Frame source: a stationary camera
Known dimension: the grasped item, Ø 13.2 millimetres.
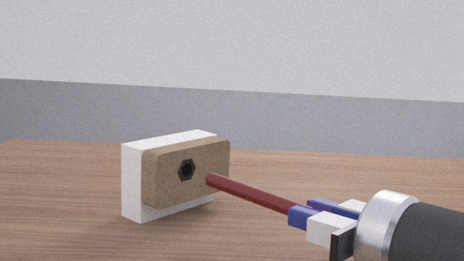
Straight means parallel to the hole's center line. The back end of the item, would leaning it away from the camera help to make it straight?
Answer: Yes
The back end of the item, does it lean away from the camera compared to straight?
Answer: No
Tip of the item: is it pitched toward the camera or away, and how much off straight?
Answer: Away, 3°
